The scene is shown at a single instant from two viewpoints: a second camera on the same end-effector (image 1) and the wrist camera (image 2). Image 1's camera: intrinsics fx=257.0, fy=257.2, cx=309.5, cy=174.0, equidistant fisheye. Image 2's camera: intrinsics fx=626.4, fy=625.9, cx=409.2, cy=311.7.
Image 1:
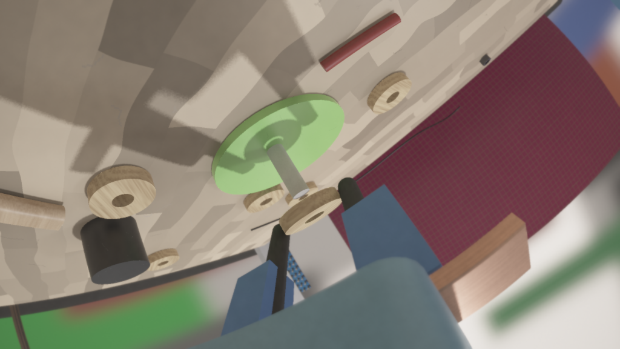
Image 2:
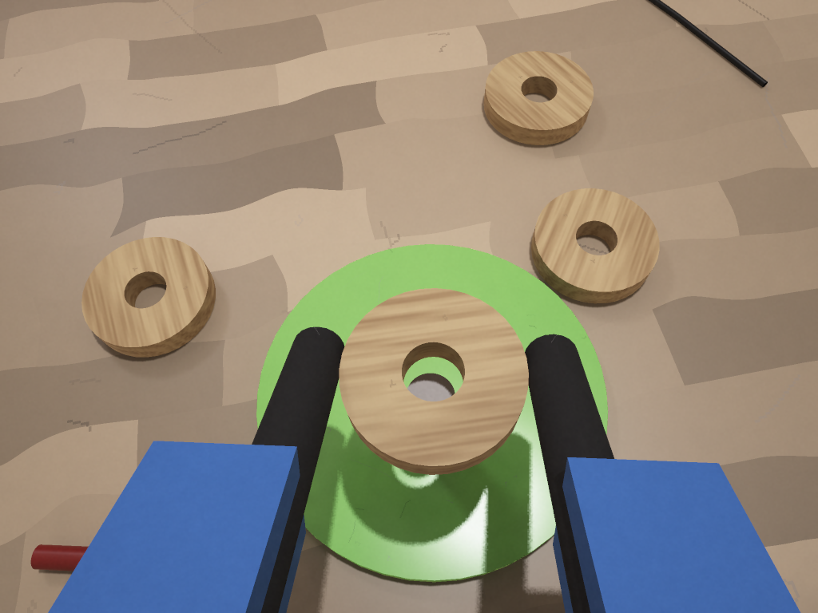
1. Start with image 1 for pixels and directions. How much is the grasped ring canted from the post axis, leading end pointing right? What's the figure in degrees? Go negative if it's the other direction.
-1
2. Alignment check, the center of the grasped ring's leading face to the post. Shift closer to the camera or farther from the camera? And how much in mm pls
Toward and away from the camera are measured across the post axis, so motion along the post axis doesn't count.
0 mm
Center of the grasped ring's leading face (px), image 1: (307, 205)
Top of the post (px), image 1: (301, 194)
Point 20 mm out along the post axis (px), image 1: (320, 224)
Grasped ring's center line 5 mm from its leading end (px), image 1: (312, 213)
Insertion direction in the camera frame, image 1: [-0.51, -0.80, 0.31]
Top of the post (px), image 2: (430, 396)
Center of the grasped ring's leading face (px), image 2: (433, 384)
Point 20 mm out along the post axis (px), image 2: (430, 360)
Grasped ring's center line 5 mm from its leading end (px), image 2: (433, 375)
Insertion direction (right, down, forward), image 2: [0.03, 0.45, 0.89]
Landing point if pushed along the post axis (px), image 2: (433, 396)
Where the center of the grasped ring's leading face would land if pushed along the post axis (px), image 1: (300, 194)
